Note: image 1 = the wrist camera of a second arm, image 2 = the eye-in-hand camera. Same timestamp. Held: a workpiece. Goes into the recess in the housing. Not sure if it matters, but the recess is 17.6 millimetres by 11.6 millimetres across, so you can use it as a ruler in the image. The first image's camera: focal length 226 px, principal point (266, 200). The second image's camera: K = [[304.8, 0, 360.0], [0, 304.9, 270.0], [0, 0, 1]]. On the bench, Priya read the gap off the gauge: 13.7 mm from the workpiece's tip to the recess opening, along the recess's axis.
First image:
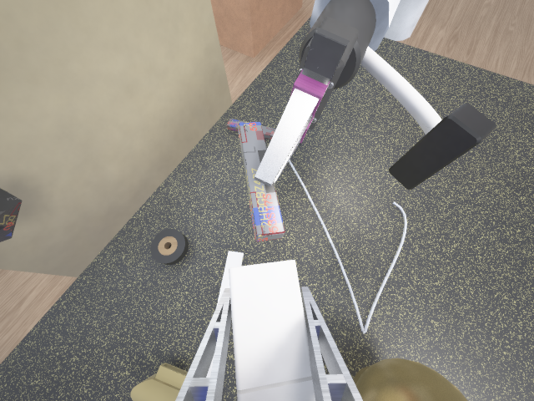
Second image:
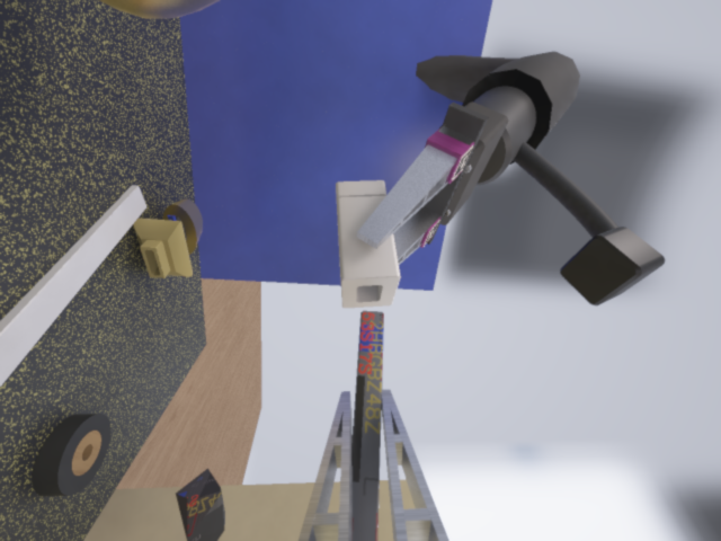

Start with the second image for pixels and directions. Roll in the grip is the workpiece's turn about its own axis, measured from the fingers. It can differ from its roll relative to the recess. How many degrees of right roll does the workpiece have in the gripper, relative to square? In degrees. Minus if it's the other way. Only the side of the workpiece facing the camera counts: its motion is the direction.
0
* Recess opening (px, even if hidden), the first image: (260, 265)
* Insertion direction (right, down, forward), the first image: [0.13, 0.93, -0.34]
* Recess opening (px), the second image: (369, 294)
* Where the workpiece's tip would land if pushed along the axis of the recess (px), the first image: (273, 264)
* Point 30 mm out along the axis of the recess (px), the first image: (254, 209)
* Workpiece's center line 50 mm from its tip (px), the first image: (256, 163)
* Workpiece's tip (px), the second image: (372, 316)
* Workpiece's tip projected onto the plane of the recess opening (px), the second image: (369, 287)
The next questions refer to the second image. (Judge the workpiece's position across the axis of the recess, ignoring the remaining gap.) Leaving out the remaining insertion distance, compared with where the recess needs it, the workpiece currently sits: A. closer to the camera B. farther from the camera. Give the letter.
A
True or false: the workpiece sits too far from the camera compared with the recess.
False
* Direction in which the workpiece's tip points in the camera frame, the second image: [0.06, -0.88, 0.47]
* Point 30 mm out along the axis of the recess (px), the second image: (375, 360)
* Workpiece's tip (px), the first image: (270, 237)
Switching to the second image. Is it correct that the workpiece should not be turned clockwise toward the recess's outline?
No
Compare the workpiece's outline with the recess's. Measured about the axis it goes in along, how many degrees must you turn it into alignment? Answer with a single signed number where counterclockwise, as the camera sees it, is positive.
-3 degrees
